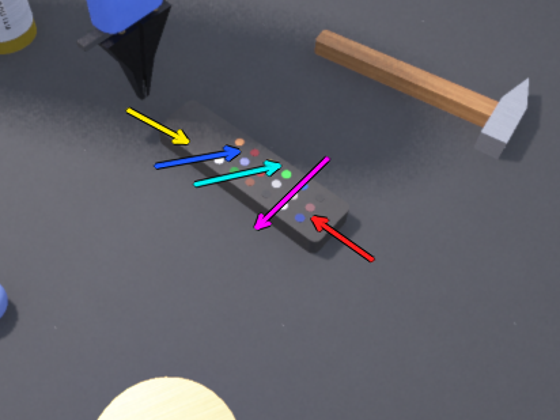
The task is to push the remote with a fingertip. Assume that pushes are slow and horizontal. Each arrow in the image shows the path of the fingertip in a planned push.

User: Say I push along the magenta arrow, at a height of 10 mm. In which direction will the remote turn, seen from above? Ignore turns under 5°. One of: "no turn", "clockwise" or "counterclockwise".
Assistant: clockwise
